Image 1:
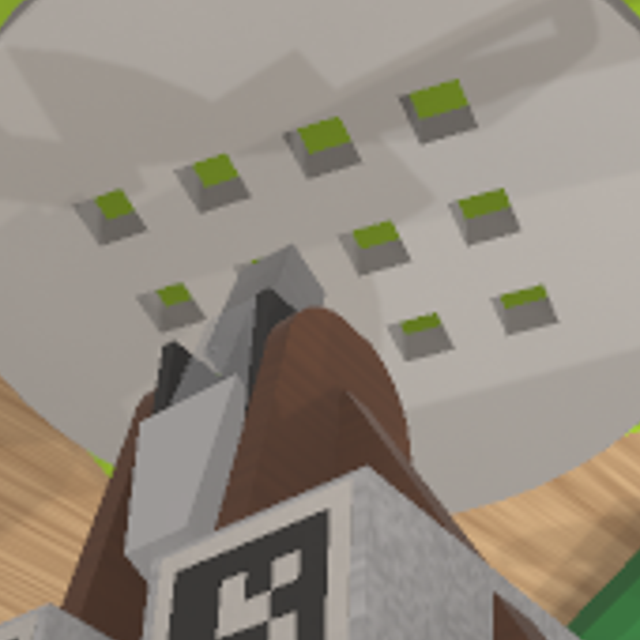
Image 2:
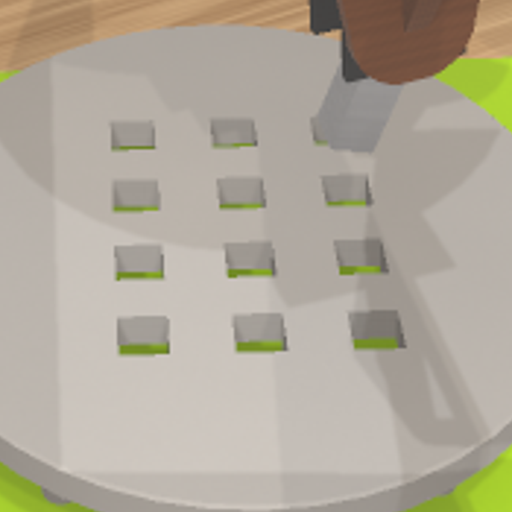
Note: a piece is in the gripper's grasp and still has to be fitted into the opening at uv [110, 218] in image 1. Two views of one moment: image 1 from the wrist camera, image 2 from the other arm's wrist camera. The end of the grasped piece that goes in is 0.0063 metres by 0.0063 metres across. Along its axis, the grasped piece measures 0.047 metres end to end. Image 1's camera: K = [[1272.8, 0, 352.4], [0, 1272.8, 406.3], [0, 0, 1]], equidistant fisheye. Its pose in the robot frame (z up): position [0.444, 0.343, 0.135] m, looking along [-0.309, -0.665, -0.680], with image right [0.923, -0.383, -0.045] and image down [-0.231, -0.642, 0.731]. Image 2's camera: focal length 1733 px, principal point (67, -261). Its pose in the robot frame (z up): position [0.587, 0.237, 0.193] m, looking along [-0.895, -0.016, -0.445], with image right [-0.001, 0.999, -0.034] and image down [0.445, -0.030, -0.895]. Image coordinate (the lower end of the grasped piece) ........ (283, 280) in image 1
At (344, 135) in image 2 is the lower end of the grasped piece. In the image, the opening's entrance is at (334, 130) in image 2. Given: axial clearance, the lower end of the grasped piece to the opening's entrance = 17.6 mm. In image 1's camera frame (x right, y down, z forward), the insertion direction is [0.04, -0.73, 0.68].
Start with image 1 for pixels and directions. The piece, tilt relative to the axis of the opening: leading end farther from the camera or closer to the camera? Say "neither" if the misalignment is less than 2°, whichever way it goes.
farther

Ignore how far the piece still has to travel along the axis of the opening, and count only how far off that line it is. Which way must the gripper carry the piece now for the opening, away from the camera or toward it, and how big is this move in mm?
Away from the camera, 12 mm.

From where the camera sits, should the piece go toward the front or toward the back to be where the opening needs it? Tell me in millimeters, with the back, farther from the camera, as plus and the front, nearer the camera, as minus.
+12 mm

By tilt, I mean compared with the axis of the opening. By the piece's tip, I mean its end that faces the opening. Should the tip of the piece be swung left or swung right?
It should be swung left.

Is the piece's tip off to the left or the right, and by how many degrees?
The right, 8°

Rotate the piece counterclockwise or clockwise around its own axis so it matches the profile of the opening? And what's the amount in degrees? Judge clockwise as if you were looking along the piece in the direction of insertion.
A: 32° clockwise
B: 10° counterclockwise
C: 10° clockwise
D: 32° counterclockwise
C

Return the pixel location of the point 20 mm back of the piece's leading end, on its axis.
(247, 378)

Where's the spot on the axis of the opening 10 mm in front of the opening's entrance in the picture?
(93, 275)

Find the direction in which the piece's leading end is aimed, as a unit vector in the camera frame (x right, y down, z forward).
[0.11, -0.51, 0.86]

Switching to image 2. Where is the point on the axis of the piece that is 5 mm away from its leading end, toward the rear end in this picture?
(356, 107)

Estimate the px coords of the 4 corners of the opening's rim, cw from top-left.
(309, 116), (352, 115), (359, 143), (314, 145)

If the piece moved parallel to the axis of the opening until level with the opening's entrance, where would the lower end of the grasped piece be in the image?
(339, 236)

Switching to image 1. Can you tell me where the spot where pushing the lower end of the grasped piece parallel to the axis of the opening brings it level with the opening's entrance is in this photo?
(297, 175)

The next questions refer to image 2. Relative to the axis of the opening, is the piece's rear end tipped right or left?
right

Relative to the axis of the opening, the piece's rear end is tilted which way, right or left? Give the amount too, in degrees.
17° right
